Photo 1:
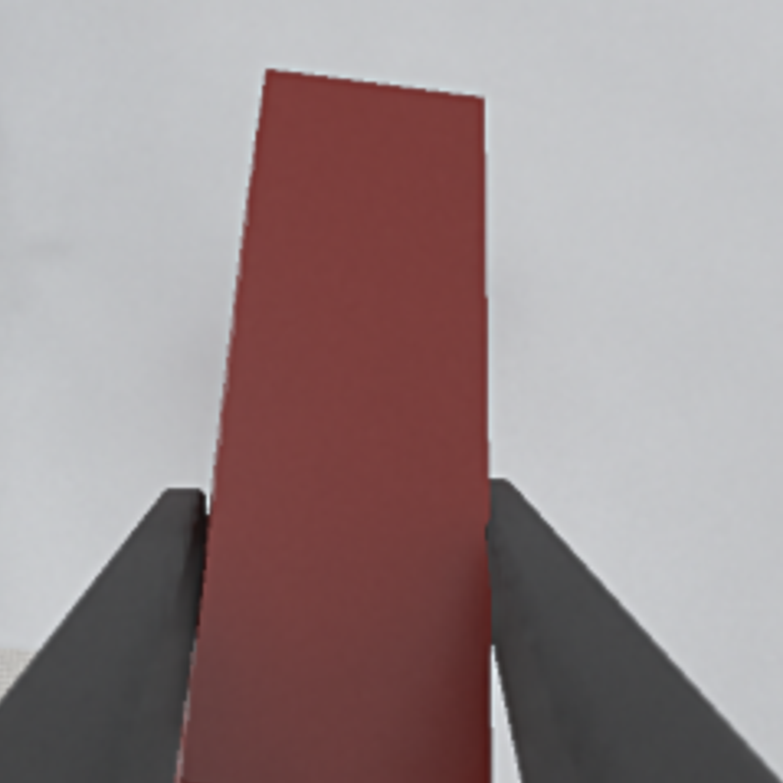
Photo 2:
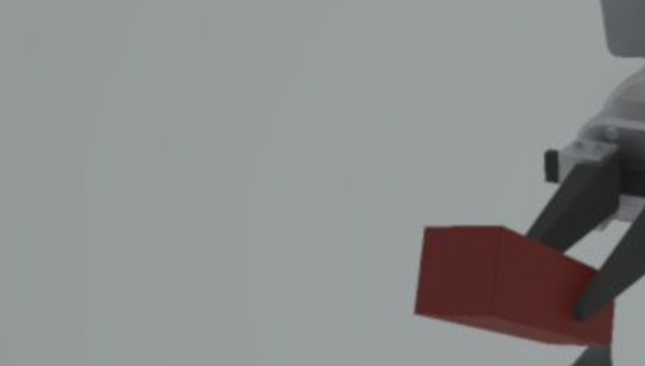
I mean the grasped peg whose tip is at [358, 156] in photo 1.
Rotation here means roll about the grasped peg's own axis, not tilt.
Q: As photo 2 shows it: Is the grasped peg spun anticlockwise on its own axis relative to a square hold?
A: Yes

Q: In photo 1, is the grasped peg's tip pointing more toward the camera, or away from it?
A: Away
